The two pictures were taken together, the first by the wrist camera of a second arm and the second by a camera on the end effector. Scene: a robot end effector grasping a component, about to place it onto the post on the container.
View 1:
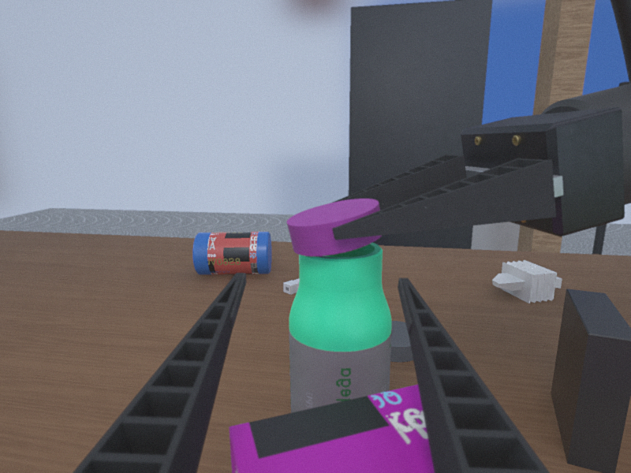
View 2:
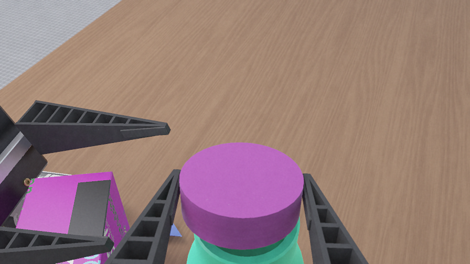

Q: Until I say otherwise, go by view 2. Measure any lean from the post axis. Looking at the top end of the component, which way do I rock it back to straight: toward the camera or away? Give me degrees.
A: Toward the camera, 12°
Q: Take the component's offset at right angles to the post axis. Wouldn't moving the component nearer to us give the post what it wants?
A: Yes
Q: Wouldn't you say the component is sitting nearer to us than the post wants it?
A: No
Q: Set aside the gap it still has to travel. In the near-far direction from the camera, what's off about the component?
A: It's too far from the camera.
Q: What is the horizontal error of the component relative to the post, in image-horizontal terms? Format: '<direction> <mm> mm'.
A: left 2.4 mm
